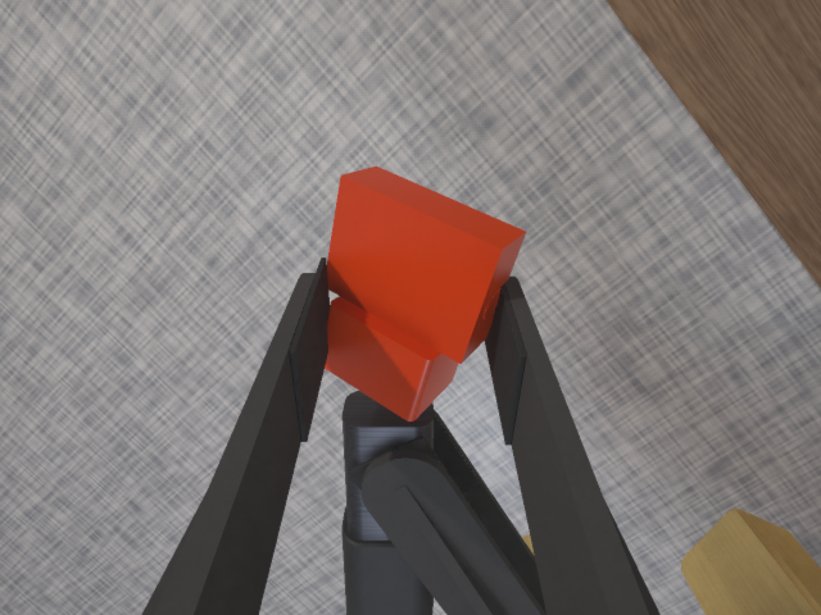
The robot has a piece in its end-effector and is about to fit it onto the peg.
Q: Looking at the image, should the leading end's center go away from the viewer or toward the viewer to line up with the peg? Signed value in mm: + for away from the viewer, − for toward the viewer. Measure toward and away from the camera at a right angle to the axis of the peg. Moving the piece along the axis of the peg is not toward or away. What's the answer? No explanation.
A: -2

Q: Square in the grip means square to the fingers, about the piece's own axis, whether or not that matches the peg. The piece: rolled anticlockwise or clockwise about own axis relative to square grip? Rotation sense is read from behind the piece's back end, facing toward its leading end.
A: clockwise

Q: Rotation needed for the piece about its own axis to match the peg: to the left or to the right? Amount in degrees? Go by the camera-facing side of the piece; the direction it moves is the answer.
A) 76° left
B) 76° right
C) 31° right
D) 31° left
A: C

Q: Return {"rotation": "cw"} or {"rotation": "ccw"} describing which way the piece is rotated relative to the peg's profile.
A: {"rotation": "cw"}

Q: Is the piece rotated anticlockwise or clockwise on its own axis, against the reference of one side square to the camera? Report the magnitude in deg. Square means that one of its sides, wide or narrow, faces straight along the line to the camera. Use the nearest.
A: 25° clockwise

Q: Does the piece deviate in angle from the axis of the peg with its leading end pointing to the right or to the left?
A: left

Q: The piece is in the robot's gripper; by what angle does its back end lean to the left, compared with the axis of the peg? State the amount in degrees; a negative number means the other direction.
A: -12

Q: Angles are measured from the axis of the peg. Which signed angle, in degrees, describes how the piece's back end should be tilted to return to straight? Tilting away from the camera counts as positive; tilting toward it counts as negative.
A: +11°

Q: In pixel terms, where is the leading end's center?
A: [387, 372]

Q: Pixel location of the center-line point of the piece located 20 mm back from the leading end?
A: [404, 309]

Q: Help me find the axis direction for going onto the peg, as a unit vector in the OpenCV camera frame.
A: [-0.01, 0.92, 0.39]

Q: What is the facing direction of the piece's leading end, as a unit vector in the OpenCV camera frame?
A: [-0.22, 0.82, 0.53]

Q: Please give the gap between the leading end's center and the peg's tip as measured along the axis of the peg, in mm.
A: 9

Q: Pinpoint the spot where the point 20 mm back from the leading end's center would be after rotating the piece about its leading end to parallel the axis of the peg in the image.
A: [387, 300]

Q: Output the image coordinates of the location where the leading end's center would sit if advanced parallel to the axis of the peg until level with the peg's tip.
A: [388, 403]

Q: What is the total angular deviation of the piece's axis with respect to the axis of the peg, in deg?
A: 16
